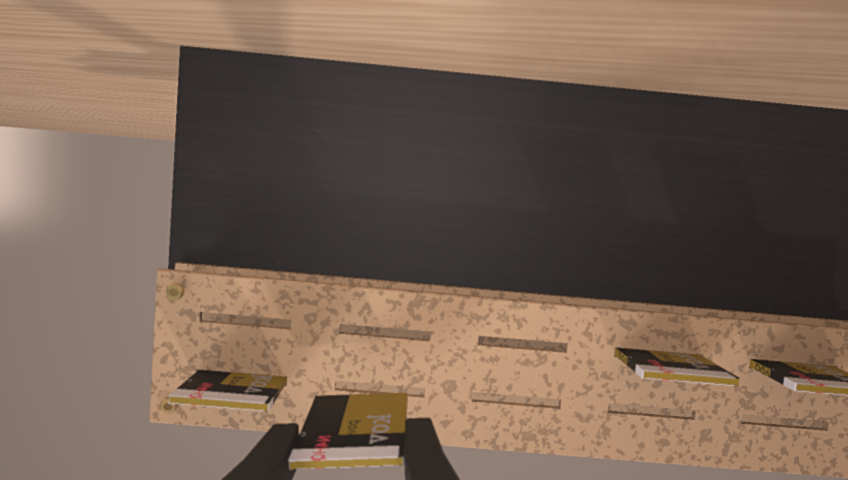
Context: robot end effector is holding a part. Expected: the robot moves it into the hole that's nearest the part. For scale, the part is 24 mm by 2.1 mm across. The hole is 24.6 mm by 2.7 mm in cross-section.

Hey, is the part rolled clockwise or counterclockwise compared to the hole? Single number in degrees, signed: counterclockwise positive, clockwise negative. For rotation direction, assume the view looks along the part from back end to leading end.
7
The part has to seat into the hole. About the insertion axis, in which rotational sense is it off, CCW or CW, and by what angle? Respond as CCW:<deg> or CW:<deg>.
CCW:7
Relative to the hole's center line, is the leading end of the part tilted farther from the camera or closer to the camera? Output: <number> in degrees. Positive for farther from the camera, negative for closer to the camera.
-5
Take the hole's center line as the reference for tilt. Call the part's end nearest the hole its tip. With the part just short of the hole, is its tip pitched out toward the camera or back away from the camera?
Out toward the camera
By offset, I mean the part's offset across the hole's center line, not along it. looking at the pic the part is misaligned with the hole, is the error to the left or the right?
to the left
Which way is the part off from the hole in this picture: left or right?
left
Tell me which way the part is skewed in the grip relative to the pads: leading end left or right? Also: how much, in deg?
Right, 1°
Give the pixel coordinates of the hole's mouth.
x=379, y=389
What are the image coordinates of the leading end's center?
x=361, y=397
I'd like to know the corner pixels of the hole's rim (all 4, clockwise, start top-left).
x=335, y=380, x=425, y=388, x=424, y=397, x=334, y=390
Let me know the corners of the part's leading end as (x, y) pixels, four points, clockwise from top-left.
x=315, y=395, x=407, y=392, x=407, y=399, x=316, y=402
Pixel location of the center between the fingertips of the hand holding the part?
x=352, y=440
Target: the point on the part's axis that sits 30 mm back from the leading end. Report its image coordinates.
x=347, y=458
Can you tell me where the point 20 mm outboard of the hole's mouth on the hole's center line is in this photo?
x=375, y=417
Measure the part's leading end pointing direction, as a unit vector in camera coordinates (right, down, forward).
[0.00, -0.17, 0.99]
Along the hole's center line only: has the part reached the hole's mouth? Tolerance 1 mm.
No
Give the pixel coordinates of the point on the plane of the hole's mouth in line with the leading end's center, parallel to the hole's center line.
x=364, y=387
